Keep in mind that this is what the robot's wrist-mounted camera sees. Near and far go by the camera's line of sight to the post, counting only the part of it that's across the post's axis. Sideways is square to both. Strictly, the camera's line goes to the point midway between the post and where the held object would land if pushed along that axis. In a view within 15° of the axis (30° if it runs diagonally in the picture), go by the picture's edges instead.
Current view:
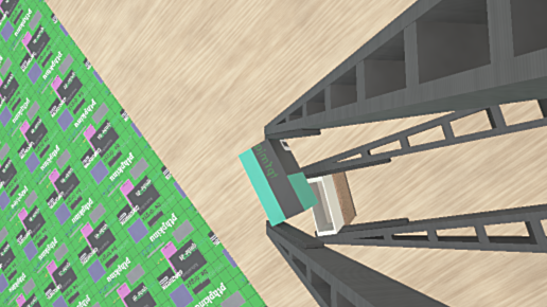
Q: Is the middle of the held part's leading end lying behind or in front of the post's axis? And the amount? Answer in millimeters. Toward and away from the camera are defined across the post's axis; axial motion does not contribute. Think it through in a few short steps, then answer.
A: Leading end at (287, 177), post at (320, 206)
Gap along the axis ≈ 0.7 mm
Pushed straight on, it lands at (288, 177)
Its miss has a component of 16.3 px away from the viewer
Scale that way ≈ 2.37 px/mm
Offset = 16.3 / 2.37 = 6.9 mm
=> 6.9 mm behind
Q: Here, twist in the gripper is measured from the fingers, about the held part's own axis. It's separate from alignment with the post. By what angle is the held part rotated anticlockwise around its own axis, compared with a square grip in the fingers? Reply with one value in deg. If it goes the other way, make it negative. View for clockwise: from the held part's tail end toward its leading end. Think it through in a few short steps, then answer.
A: Across its leading end, its midline runs from (272, 147) to (304, 209)
Square in the fingers, that would run from (286, 143) to (288, 212)
So it's rolled about 27° anticlockwise
=> +27
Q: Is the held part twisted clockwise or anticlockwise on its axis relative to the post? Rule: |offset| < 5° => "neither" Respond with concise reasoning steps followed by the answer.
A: Across its leading end, its midline runs from (272, 147) to (304, 209)
Matched to the post, that would run from (279, 144) to (296, 211)
So it's rolled about 14° anticlockwise
=> anticlockwise
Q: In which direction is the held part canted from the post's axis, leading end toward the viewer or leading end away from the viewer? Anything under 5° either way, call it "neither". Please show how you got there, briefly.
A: Leading end at (287, 177)
20 mm back along its center line: (272, 181)
If it were straight, that would be at (272, 181)
The difference has a component of 0.0 px toward the viewer
At about 2.56 px/mm, that's 0.0 / 2.56 = 0.0 mm
Its tail end leans asin(0.0 / 20) = 0° that way
=> neither
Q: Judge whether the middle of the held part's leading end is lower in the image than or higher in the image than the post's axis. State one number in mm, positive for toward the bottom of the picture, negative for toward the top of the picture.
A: -15.6
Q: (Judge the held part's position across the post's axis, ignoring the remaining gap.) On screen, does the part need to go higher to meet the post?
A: No
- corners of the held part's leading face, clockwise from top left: (258, 154), (285, 139), (319, 202), (289, 215)
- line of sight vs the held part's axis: 17°
